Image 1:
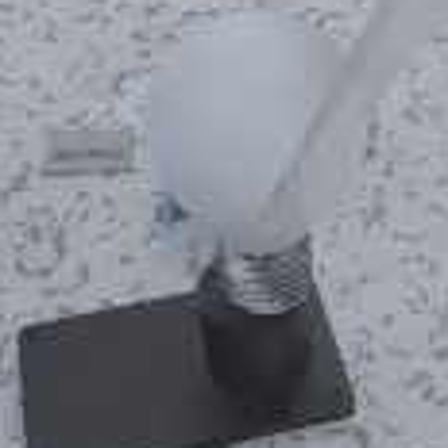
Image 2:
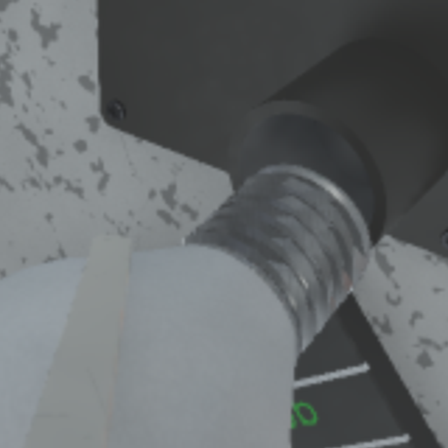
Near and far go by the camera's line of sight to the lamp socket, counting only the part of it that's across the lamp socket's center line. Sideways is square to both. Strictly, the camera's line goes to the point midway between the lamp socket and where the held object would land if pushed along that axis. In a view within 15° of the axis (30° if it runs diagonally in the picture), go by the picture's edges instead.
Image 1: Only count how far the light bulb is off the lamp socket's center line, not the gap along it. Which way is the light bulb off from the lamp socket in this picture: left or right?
right
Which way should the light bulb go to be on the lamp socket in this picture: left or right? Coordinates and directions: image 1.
left
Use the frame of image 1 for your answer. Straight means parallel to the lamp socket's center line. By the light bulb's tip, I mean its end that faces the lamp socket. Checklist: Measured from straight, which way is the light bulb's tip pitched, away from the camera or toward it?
The tip is pitched 5° away from the camera.
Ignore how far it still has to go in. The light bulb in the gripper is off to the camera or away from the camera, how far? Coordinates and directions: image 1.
To the camera, 3 mm.
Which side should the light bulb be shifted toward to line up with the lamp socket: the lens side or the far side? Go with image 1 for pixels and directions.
the far side
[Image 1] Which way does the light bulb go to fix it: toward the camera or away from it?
Away from the camera, 3 mm.
